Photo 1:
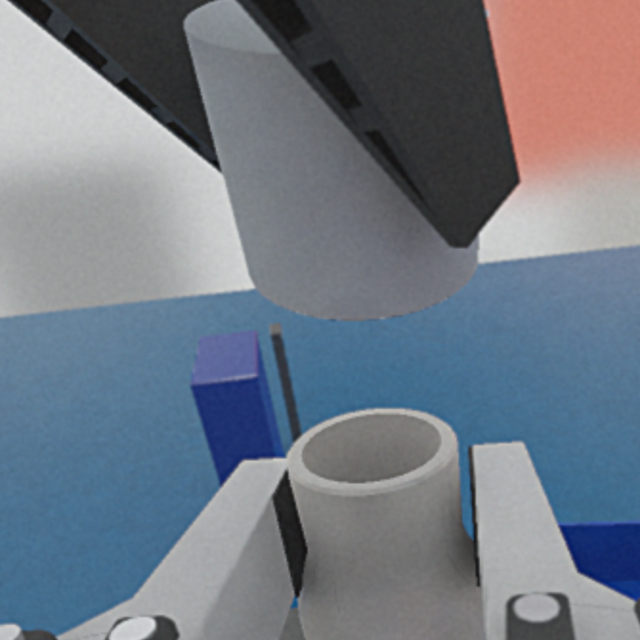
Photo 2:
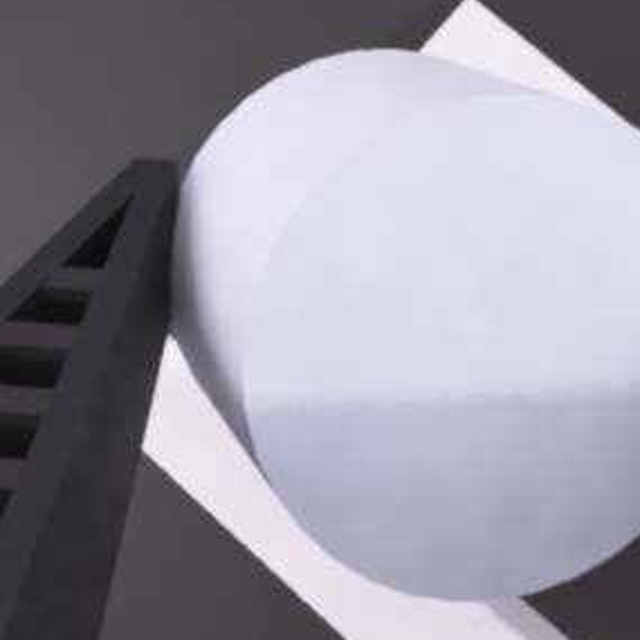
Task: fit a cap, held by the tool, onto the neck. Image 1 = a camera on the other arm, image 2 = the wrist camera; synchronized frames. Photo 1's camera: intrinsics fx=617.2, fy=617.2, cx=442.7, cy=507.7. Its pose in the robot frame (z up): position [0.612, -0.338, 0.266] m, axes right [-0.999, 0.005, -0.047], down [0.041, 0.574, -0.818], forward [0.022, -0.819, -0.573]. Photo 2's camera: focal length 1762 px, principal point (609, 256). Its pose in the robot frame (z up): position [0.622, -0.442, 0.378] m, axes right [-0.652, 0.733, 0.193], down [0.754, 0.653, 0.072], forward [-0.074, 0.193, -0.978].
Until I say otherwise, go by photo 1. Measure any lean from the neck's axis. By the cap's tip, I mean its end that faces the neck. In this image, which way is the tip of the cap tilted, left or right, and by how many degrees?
Left, 1.6 degrees
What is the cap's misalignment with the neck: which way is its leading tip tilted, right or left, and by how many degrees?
Left, 1.6 degrees
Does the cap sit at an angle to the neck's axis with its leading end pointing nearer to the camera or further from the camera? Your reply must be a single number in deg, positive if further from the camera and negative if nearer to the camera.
14.8
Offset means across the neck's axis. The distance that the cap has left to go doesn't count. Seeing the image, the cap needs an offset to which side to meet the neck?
The left
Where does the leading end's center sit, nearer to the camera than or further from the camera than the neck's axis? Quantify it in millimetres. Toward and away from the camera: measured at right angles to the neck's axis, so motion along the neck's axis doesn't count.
further, 1.8 mm
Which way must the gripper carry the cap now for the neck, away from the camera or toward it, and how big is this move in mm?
Toward the camera, 1.8 mm.
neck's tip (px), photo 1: (371, 445)
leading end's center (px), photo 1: (364, 258)
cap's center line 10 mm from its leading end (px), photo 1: (356, 182)
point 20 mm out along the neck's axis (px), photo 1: (352, 324)
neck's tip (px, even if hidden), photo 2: (362, 272)
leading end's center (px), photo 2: (380, 262)
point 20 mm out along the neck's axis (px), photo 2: (372, 297)
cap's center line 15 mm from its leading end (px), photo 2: (442, 308)
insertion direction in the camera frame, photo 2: [-0.17, -0.09, 0.98]
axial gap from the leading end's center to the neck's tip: 28.4 mm
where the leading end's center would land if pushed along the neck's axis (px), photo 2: (365, 232)
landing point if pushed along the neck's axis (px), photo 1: (389, 437)
